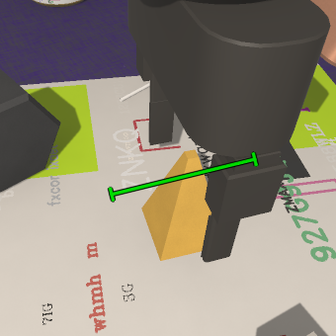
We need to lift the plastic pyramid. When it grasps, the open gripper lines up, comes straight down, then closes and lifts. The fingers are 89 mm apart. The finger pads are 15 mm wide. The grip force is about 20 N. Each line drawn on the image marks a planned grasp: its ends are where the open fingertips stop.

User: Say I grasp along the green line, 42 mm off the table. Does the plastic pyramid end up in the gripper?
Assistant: Yes.
